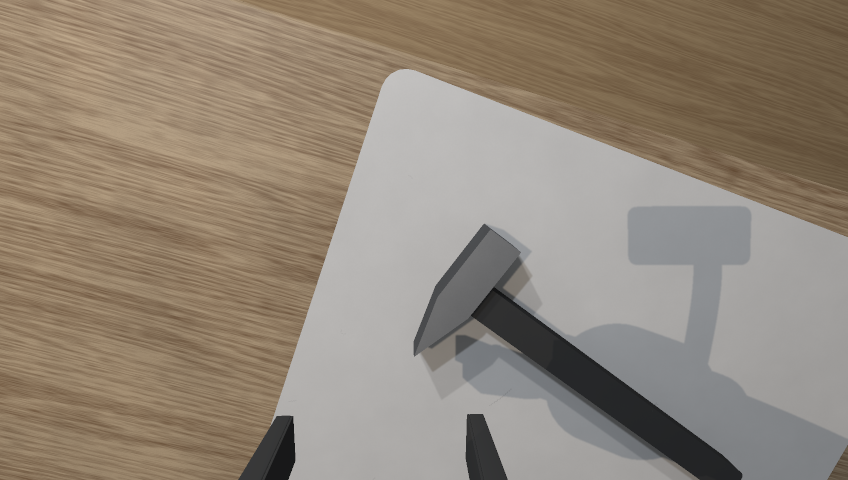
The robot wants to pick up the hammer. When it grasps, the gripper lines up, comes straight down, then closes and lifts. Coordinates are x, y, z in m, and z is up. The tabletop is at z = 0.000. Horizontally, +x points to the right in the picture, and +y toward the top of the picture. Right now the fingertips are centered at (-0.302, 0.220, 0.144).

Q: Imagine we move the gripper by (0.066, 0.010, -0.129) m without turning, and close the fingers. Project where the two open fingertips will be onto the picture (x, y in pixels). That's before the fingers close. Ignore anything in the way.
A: (450, 294) and (544, 294)

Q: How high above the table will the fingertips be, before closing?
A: 0.015 m

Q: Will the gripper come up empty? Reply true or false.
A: true
